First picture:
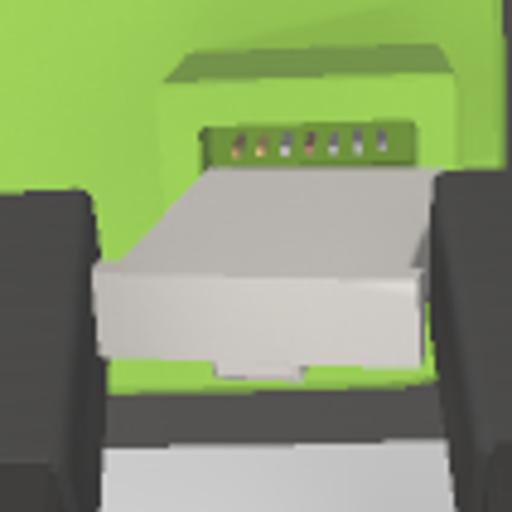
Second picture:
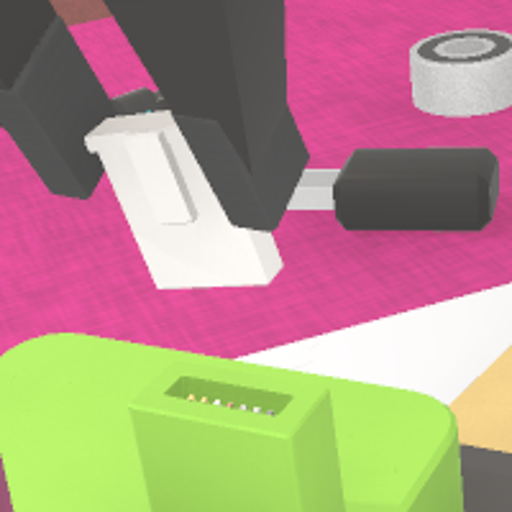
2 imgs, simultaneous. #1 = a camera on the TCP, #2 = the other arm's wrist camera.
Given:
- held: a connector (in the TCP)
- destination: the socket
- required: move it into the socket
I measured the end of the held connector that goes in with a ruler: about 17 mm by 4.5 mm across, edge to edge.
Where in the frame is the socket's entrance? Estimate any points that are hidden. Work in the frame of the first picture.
(308, 153)

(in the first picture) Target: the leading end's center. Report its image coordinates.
(327, 199)

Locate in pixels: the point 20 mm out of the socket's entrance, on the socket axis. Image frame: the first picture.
(300, 207)

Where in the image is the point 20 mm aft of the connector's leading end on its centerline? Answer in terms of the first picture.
(259, 307)

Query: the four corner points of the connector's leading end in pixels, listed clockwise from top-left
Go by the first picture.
(205, 166), (450, 167), (452, 232), (210, 229)

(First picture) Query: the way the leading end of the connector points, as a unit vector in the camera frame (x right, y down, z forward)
[0.24, -0.31, 0.92]

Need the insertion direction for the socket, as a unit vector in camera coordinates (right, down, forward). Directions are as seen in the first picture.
[0.07, -0.23, 0.97]

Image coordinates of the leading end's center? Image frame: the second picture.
(219, 278)

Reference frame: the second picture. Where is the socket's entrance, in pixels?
(228, 395)

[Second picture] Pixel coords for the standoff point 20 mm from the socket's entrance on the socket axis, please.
(204, 260)

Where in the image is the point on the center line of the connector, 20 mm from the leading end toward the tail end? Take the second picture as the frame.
(161, 135)

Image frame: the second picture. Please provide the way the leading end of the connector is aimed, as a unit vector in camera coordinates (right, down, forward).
[0.30, 0.83, 0.46]

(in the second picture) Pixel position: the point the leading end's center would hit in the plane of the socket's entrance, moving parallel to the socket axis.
(239, 397)

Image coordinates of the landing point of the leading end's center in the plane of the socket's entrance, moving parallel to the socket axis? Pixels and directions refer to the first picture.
(330, 153)

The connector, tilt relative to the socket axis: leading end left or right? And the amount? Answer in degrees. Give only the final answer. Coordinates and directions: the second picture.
right, 11°

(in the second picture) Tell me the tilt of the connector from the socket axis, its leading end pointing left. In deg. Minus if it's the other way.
-11

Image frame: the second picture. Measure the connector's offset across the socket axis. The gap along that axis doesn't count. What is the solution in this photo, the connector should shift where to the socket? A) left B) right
A

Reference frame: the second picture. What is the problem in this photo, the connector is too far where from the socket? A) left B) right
B

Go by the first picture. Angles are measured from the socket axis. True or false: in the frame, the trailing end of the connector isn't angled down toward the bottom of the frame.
False

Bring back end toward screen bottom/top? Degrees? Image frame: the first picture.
Toward screen top, 6°

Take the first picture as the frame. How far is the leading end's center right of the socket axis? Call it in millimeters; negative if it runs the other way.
+1.8

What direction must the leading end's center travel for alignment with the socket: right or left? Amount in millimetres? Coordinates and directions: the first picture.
left, 1.8 mm
